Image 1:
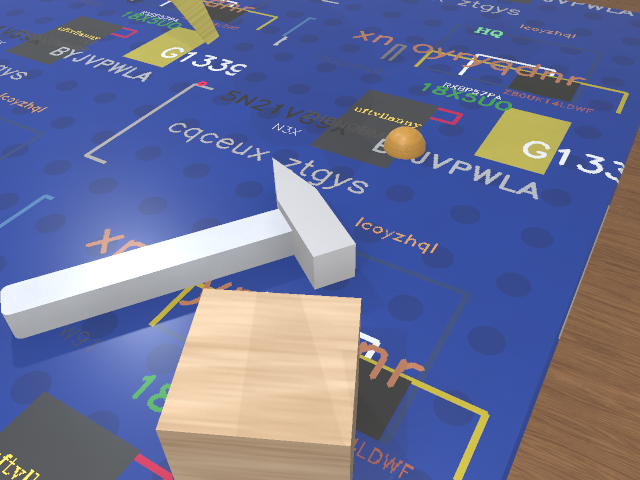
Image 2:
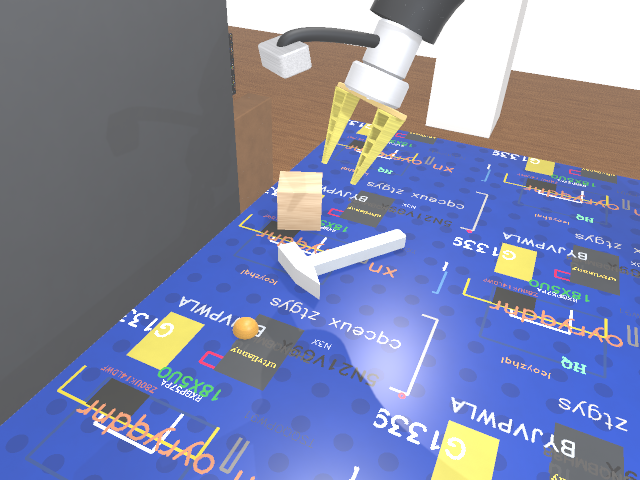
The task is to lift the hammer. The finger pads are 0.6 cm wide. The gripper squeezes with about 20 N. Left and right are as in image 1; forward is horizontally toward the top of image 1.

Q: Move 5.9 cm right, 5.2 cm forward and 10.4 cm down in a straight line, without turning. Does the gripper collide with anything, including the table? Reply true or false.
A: false
